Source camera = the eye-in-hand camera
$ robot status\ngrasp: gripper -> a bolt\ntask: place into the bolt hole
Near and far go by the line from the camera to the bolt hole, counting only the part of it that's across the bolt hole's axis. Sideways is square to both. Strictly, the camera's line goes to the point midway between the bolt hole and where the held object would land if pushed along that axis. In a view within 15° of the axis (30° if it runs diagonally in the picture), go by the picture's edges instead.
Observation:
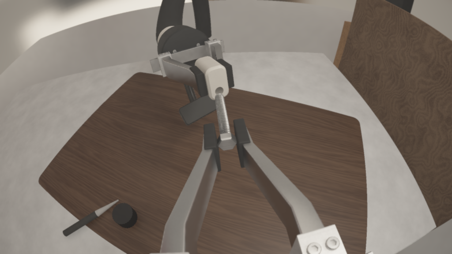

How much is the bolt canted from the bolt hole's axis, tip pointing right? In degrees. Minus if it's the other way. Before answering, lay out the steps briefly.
Tip at (219, 96)
50 mm back along its center line: (226, 139)
If it were straight, that would be at (246, 126)
The difference has a component of 23.2 px left
At about 1.44 px/mm, that's 23.2 / 1.44 = 16.1 mm
Its tail end leans asin(16.1 / 50) = 19° that way, so its tip points right
Final answer: +19
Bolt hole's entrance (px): (219, 91)
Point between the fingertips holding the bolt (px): (225, 133)
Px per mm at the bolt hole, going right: 1.1
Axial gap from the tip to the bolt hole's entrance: 11.3 mm
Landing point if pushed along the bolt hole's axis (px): (214, 92)
